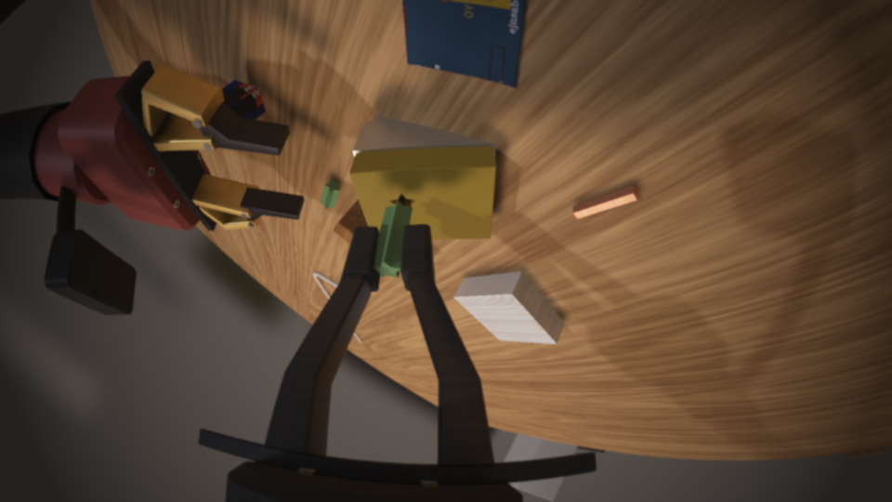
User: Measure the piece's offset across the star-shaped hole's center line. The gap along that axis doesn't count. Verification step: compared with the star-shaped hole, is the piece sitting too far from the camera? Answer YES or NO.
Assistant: NO

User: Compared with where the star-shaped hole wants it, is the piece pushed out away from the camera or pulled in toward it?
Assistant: Pulled in

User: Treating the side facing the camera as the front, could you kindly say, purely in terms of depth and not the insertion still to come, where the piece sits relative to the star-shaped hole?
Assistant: In front of it

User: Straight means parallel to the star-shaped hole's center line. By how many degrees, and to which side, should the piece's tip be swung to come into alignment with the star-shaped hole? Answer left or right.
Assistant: 4 degrees, left

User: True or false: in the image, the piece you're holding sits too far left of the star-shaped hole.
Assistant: True

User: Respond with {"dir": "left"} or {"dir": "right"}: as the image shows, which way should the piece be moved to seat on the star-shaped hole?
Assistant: {"dir": "right"}

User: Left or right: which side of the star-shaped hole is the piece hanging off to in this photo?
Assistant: left
